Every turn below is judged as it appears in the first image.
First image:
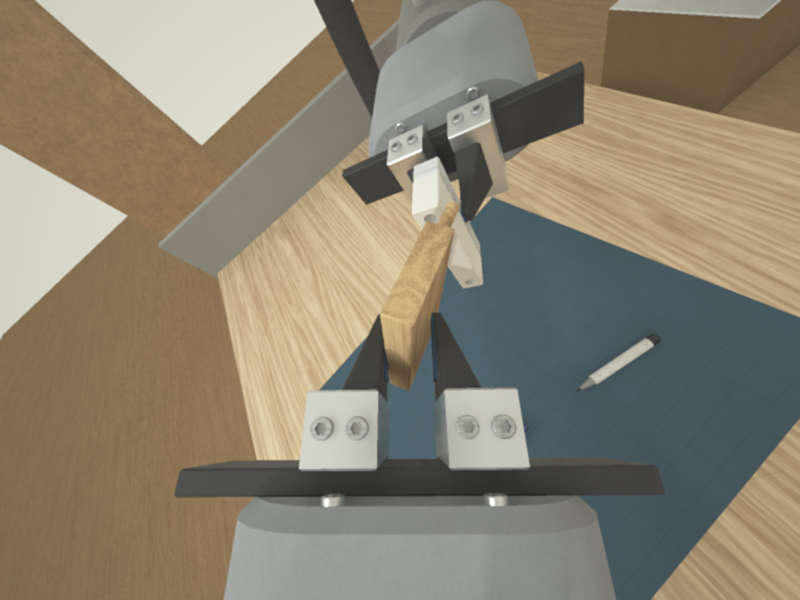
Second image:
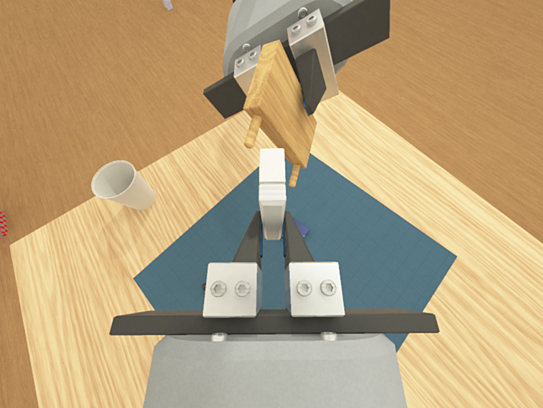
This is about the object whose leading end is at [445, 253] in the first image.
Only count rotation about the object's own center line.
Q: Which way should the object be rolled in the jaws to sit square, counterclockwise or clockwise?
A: Counterclockwise

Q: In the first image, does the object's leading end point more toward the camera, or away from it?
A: Away
